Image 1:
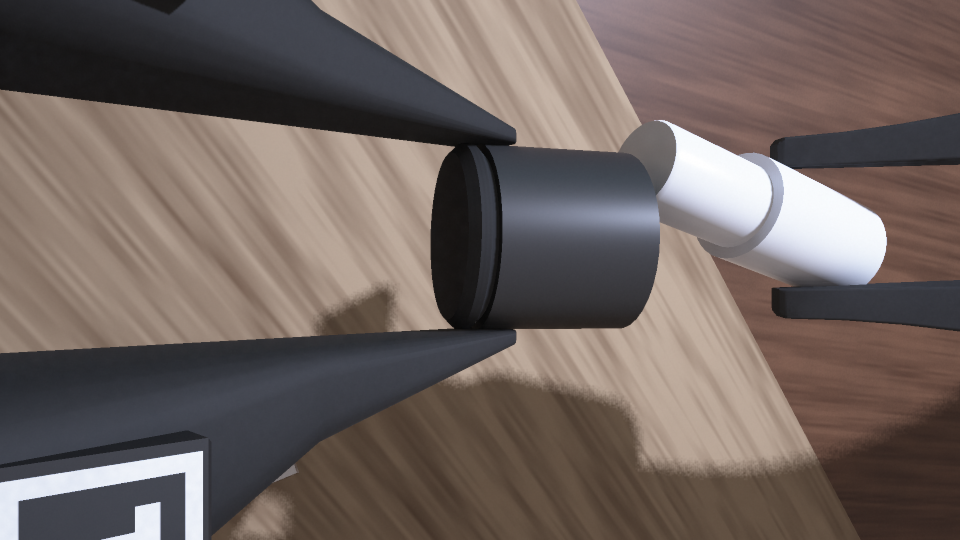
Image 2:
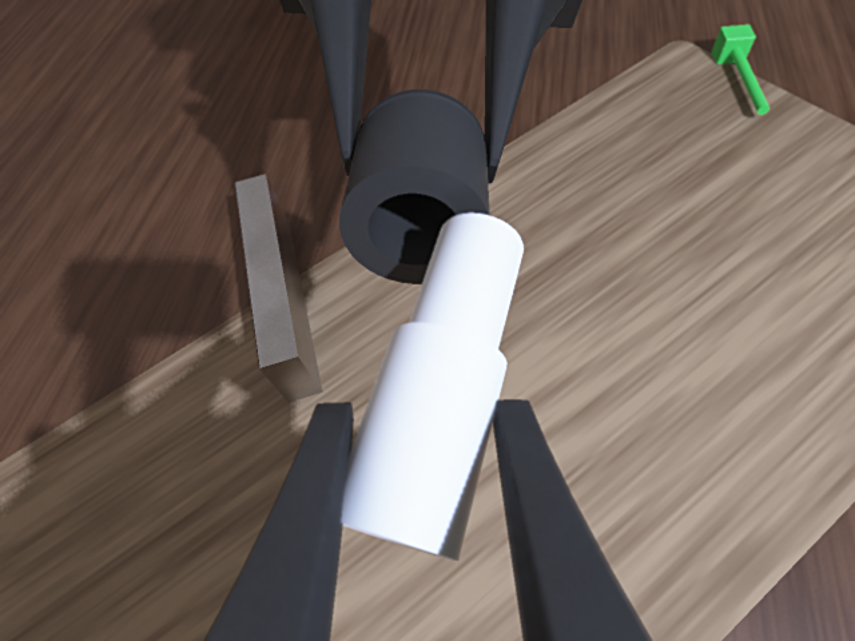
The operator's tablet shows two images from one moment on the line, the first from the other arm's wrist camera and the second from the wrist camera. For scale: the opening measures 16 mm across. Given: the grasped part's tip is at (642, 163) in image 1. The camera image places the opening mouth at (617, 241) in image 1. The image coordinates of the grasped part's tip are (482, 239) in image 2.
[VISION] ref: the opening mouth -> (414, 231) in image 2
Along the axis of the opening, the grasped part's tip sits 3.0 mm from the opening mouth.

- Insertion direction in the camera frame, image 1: [-0.96, -0.02, -0.26]
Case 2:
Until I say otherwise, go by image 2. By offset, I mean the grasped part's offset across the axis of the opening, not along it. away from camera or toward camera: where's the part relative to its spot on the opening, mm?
toward camera, 1.2 mm
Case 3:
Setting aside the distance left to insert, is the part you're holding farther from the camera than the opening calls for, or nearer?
Nearer
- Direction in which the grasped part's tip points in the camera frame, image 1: [-0.83, -0.25, -0.50]
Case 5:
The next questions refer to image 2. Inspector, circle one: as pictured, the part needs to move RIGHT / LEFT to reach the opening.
Left
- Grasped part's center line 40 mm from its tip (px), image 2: (411, 476)
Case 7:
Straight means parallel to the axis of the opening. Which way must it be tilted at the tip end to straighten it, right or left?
left
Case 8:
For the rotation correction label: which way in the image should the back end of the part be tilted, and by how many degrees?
Right, 14°
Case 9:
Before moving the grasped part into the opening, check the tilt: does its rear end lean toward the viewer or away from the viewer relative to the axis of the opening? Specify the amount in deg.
Away, 15°
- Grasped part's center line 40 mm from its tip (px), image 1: (809, 237)
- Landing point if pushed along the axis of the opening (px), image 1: (623, 162)
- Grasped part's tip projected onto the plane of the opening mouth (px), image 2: (481, 227)
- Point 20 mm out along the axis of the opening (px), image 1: (735, 244)
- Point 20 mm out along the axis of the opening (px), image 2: (406, 319)
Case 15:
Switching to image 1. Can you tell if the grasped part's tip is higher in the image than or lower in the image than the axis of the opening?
Higher
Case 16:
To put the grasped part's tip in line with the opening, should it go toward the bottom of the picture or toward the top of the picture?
Down
